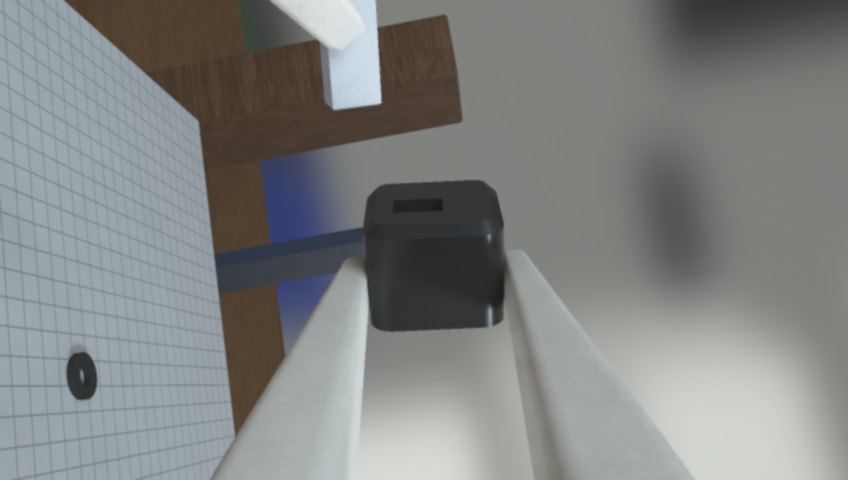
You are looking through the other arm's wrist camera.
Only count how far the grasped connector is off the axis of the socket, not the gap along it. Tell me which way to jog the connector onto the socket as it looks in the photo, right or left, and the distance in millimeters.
Right, 10.8 millimeters

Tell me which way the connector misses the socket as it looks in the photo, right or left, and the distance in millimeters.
Left, 10.8 millimeters

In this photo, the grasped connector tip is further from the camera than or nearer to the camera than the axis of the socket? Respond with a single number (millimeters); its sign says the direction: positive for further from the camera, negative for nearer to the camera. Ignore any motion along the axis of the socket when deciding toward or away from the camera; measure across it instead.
-2.3

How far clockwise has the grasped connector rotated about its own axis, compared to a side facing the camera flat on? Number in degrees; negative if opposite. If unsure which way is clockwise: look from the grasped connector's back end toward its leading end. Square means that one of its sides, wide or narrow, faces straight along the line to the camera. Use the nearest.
-16

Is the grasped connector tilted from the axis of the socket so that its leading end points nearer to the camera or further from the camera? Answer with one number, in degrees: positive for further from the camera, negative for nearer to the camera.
-1

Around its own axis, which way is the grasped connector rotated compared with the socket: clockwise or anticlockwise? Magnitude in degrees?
anticlockwise, 21 degrees
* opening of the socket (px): [417, 205]
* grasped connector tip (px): [353, 104]
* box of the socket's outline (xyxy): [392, 198, 443, 213]
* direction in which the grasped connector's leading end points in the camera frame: [0.03, 0.91, 0.42]
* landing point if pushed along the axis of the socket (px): [362, 213]
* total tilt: 1 degree
